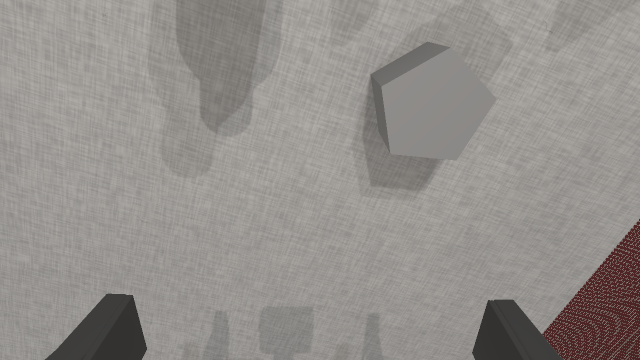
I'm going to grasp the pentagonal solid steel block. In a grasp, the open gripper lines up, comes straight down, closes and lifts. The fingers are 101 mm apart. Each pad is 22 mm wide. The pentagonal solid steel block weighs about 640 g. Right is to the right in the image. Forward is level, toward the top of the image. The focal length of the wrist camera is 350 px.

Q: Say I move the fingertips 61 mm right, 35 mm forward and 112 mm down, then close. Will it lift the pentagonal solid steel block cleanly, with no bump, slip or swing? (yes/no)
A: yes

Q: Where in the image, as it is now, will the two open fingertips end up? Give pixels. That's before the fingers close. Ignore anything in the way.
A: [333, 110] and [517, 115]

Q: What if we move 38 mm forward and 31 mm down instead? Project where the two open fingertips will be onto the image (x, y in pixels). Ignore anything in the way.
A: [158, 164] and [462, 170]

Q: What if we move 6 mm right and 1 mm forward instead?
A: [159, 320] and [497, 325]

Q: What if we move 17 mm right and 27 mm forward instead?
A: [183, 248] and [561, 254]

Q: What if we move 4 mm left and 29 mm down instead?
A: [166, 260] and [436, 264]
